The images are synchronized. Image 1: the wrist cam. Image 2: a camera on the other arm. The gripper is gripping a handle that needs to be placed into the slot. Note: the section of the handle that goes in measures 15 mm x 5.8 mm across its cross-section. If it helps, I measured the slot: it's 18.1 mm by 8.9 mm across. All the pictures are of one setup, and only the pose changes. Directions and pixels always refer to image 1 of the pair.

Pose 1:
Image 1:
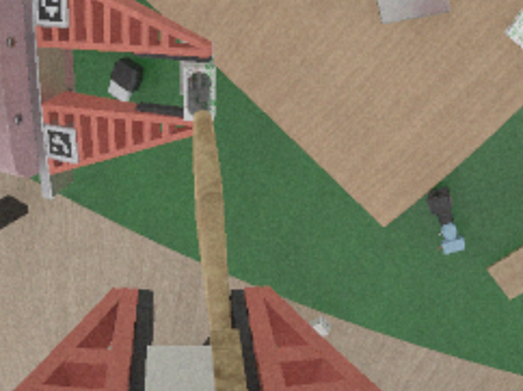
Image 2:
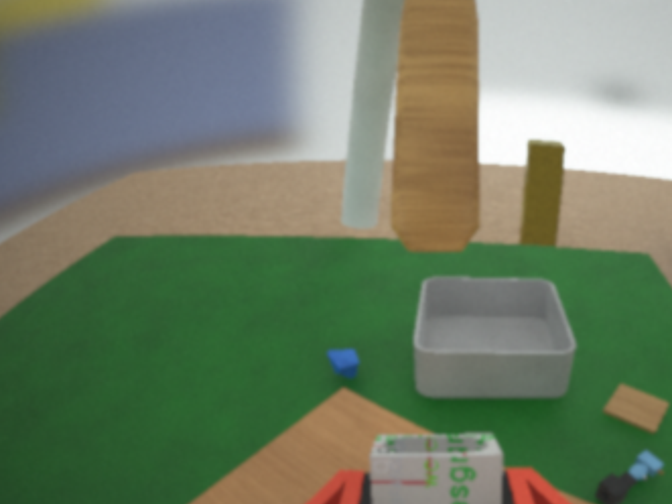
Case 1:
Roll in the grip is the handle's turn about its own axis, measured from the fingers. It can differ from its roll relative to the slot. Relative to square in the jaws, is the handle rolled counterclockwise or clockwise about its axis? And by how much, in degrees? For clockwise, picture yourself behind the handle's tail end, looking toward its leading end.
0 degrees

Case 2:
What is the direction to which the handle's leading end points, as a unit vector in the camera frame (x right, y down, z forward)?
[-0.06, -0.31, 0.95]

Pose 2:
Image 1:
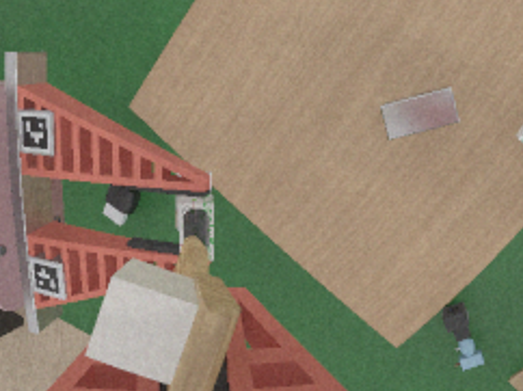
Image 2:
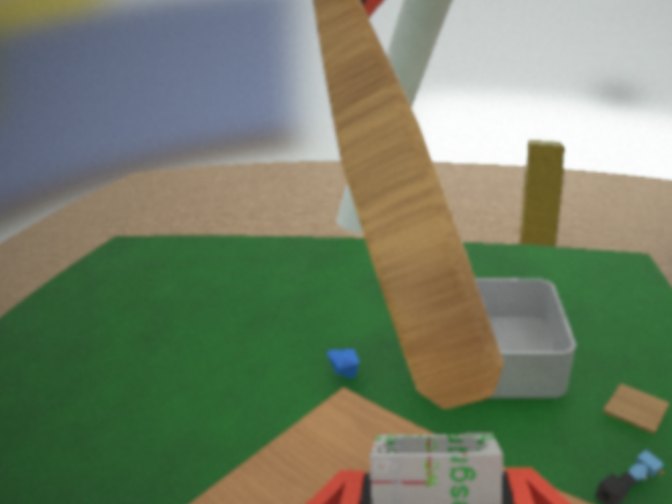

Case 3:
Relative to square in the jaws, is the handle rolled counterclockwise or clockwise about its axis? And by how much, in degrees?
clockwise, 19 degrees

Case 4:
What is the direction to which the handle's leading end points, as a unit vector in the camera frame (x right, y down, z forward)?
[-0.07, 0.25, 0.97]

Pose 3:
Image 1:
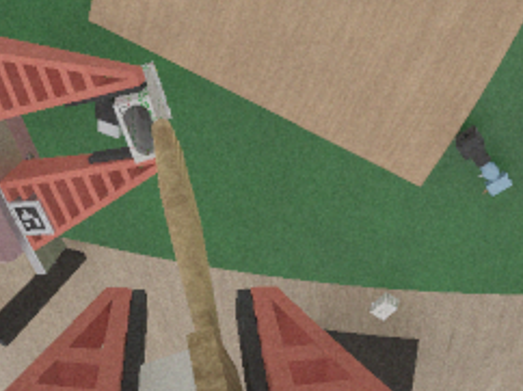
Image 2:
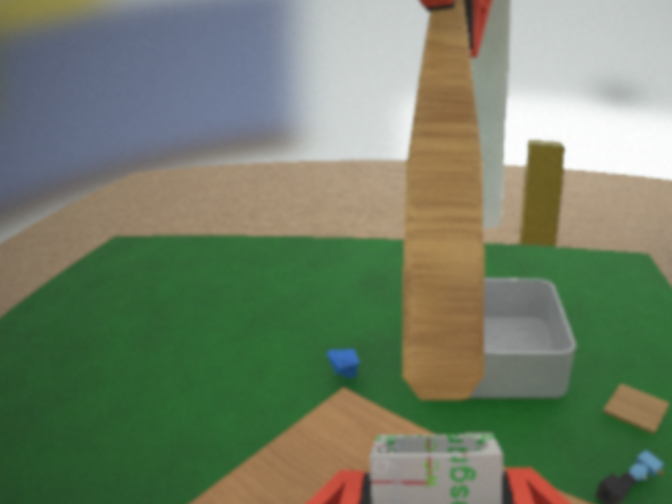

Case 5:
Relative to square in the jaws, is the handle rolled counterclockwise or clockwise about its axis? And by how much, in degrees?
counterclockwise, 22 degrees

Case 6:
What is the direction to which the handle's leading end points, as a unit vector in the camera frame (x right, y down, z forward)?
[-0.16, -0.28, 0.95]

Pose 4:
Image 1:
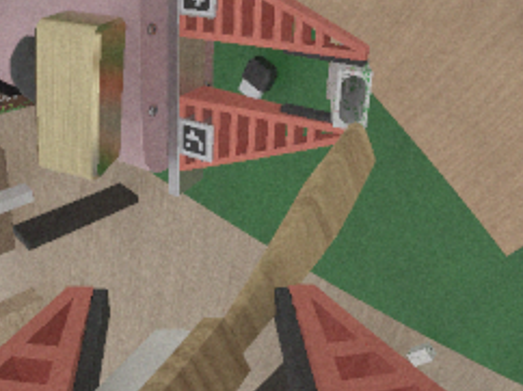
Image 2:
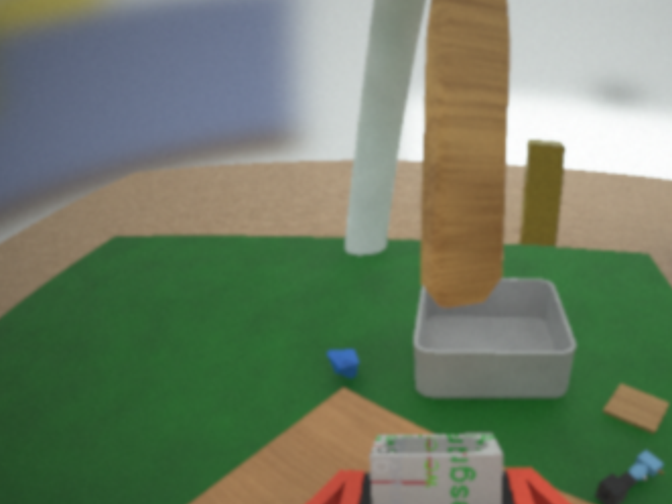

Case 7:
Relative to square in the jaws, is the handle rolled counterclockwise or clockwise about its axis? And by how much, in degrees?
counterclockwise, 27 degrees

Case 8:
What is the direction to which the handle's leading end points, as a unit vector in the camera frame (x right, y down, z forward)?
[0.48, -0.27, 0.83]

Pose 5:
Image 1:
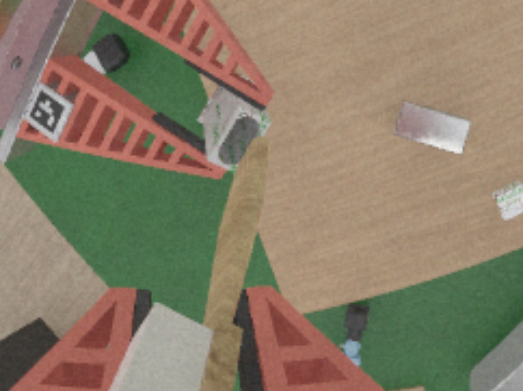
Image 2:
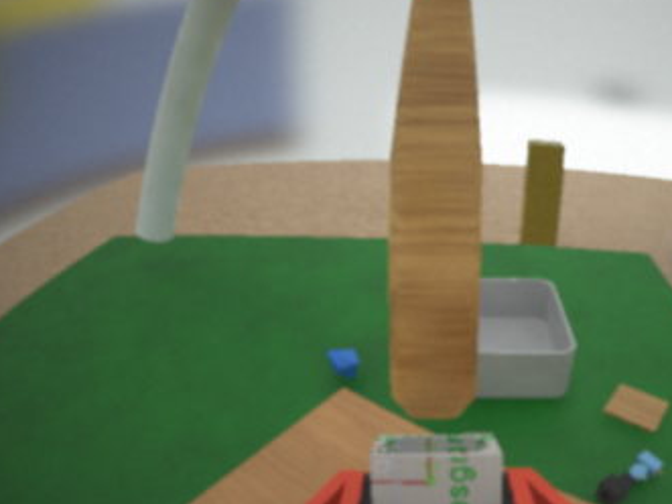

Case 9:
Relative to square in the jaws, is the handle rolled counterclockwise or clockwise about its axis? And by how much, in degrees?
clockwise, 27 degrees

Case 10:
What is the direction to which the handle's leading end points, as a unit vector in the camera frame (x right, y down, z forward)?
[0.14, -0.21, 0.97]
